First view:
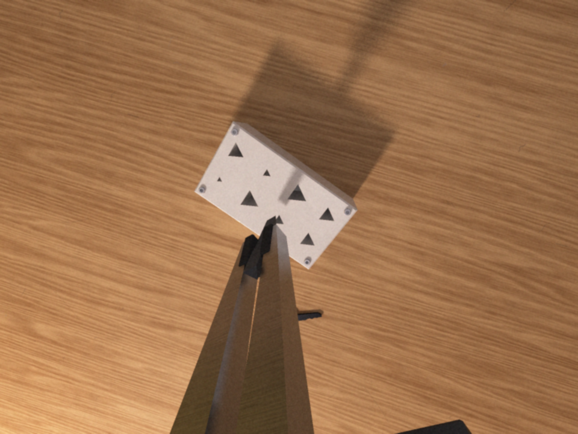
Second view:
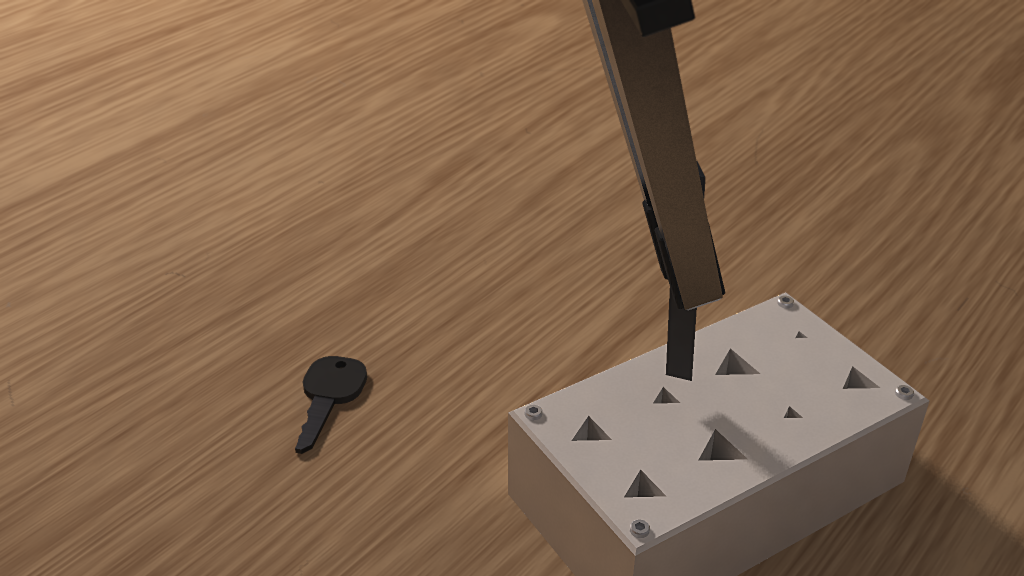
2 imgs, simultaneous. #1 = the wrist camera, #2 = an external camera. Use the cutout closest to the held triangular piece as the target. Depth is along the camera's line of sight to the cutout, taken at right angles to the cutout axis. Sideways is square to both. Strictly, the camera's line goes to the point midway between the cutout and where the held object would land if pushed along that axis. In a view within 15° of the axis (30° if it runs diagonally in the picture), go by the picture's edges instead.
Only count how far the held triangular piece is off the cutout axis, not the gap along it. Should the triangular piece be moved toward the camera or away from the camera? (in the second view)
toward the camera

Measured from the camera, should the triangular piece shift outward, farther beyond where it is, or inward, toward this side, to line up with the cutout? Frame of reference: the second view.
Inward

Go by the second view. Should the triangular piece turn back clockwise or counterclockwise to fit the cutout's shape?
counterclockwise

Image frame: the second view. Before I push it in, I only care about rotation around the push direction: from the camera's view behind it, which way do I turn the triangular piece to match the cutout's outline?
Counterclockwise

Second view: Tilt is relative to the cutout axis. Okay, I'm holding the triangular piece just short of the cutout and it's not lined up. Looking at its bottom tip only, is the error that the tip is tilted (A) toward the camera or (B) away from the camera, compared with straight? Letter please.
B

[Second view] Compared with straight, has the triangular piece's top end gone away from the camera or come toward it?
Toward

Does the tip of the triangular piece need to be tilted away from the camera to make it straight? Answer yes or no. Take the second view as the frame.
no

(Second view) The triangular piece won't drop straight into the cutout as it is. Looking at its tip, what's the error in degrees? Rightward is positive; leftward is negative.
+3°

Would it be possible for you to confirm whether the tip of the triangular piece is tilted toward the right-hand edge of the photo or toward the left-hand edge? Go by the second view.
It is tilted toward the right-hand edge.

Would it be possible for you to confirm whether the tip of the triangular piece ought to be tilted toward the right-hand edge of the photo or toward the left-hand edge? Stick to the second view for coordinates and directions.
It ought to be tilted toward the left-hand edge.

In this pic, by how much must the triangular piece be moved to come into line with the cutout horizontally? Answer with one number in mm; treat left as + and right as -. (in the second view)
+4 mm
